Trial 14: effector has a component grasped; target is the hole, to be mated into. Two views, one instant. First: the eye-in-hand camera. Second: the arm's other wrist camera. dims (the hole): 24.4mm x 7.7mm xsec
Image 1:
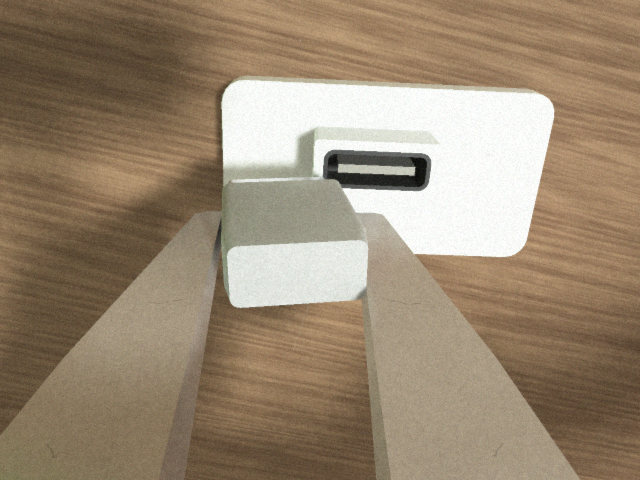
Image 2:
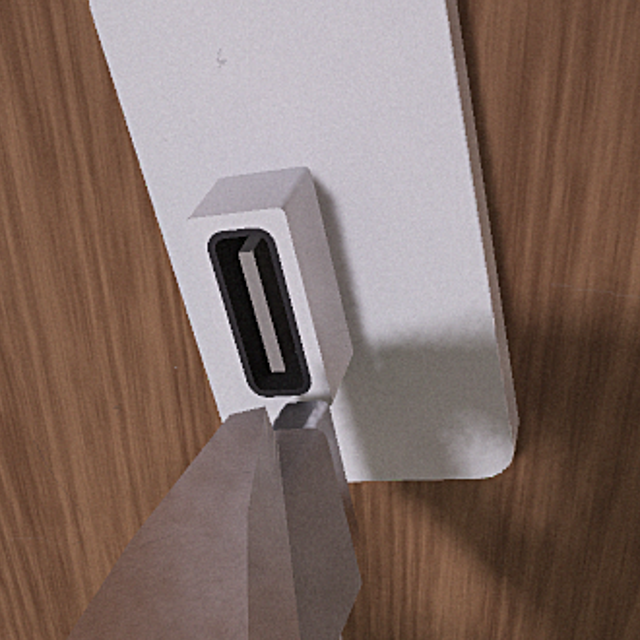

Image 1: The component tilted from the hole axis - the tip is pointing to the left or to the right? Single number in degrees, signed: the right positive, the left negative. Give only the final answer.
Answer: -7.6
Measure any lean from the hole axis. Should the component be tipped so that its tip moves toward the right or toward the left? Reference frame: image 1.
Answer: Its tip should move toward the right.
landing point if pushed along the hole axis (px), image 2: (330, 454)
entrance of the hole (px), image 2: (260, 316)
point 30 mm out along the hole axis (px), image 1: (393, 216)
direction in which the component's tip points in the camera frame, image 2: [0.32, -0.46, 0.83]
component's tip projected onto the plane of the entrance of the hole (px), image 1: (279, 185)
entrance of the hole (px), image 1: (376, 170)
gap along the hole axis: 5 mm
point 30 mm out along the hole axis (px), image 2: (190, 443)
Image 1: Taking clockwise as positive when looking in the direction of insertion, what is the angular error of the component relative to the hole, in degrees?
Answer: -2.0°
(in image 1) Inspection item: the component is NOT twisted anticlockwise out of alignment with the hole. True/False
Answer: False
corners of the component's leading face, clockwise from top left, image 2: (281, 402), (328, 398), (362, 542), (317, 543)
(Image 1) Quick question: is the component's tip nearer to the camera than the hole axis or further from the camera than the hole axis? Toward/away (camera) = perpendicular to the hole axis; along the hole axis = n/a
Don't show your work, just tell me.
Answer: further
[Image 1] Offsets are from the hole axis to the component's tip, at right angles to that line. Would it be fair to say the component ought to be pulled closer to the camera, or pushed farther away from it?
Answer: pulled
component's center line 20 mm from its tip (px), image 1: (286, 223)
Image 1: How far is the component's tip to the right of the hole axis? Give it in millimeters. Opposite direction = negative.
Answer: -24
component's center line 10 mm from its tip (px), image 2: (302, 510)
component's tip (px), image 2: (322, 474)
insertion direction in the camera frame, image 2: [0.28, -0.58, 0.77]
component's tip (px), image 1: (278, 191)
